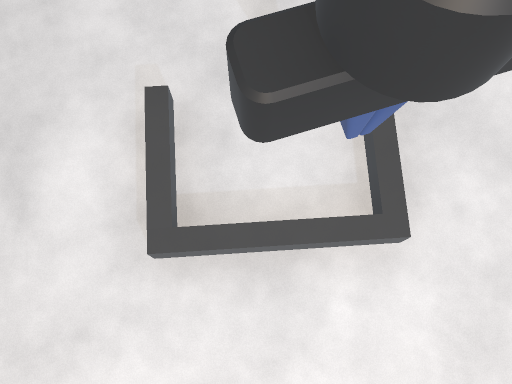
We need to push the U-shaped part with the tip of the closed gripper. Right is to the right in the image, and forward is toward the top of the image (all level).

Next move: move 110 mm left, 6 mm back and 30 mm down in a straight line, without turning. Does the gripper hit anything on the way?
No
